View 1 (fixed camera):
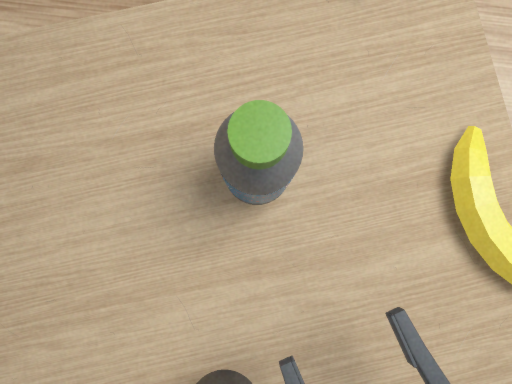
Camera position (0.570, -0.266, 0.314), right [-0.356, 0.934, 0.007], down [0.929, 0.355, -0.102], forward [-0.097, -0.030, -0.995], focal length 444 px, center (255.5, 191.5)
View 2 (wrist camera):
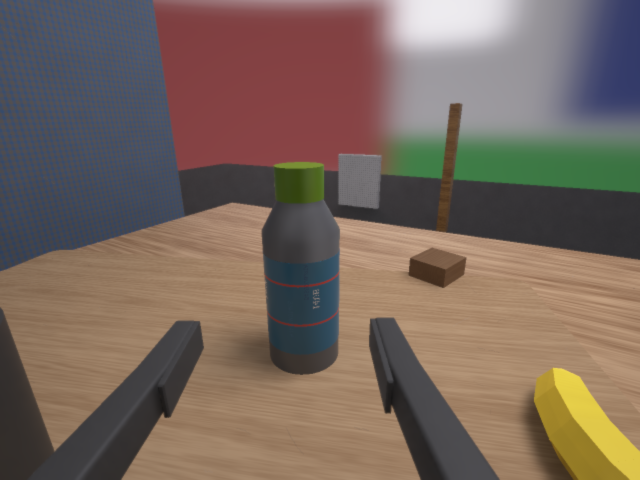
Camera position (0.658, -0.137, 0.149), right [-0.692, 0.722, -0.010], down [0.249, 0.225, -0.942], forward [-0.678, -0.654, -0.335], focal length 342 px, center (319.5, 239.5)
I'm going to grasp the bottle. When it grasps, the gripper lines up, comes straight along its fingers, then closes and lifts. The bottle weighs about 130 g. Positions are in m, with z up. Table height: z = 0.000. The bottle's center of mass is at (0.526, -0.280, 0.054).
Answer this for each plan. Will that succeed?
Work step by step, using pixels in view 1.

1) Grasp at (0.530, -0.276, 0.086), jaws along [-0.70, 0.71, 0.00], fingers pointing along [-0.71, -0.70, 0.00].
Open fingertips: (215, 178) and (307, 138)
Their height above the table: 0.086 m
Way in: clear.
The fingers overlap it by 0.018 m from their tips.
Width at the pads: 0.044 m
Once gripped, the pads press on it about 15° from head-on.
Weight: about 130 g
Center of mass: (257, 159)
The pads can hold that.
Answer: Yes.
